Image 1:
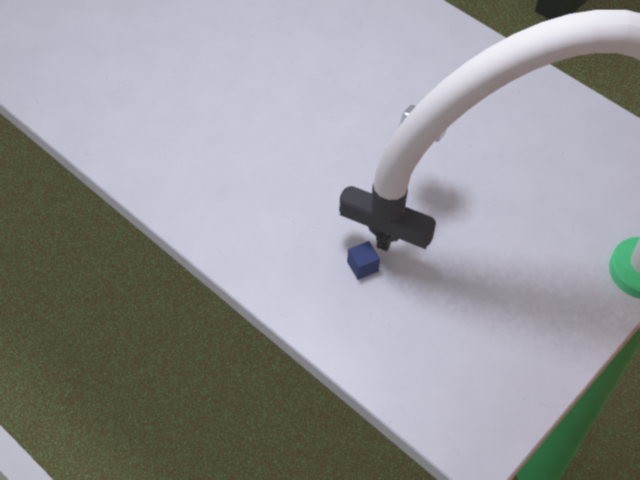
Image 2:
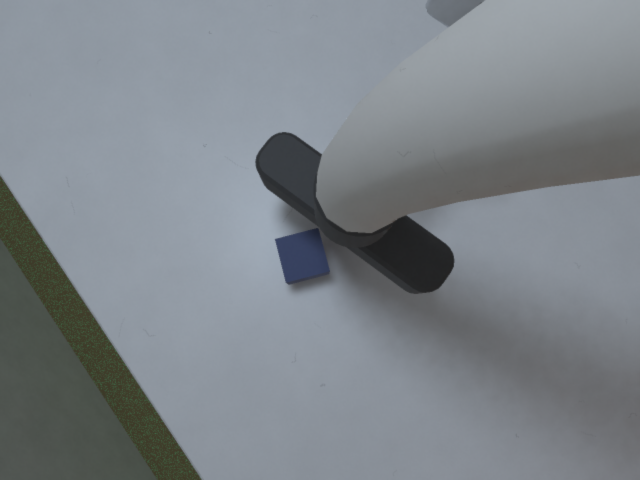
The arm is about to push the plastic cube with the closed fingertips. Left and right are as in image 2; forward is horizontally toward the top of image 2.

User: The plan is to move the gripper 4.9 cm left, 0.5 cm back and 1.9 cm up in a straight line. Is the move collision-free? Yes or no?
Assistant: No
